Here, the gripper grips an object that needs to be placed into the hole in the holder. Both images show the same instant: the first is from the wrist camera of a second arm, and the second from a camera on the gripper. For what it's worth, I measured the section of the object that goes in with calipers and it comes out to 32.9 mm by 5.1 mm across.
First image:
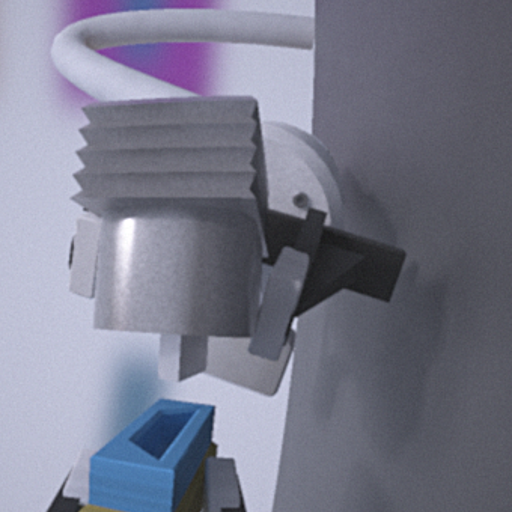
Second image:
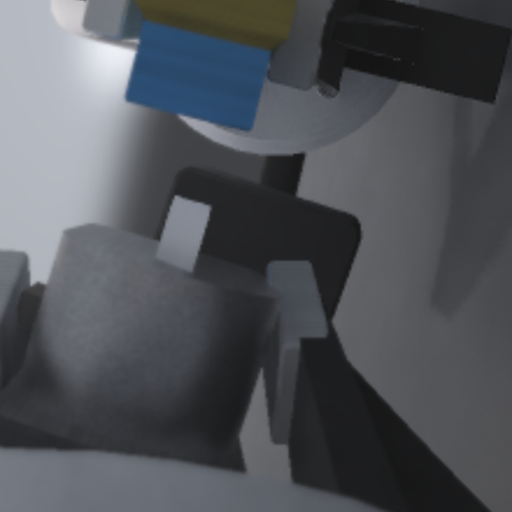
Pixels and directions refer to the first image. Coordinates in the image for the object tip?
(182, 375)
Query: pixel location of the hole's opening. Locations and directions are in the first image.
(165, 426)
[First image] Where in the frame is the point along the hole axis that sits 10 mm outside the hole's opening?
(168, 382)
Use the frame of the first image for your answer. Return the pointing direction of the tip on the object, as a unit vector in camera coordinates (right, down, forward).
[-0.06, 0.99, -0.11]
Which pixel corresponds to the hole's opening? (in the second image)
(191, 118)
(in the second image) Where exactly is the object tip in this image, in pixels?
(191, 200)
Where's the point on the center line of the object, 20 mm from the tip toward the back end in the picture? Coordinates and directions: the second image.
(153, 326)
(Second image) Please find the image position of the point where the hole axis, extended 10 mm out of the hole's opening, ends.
(175, 182)
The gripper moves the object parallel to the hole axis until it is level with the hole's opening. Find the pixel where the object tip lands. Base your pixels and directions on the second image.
(211, 122)
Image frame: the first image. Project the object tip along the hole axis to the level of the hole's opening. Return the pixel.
(178, 428)
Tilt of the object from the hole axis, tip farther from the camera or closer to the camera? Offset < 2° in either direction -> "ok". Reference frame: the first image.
Closer
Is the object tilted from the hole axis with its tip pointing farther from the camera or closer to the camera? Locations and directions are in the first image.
Closer
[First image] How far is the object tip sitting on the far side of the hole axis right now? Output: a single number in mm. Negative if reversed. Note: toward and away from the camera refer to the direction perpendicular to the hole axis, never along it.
-0.6
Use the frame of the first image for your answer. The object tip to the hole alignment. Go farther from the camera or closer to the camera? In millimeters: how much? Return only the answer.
0.6 mm farther
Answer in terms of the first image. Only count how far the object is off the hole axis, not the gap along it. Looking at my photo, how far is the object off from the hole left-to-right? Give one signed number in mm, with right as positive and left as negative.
+2.9 mm
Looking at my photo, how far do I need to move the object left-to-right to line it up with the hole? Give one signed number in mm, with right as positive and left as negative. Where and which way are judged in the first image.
-2.9 mm
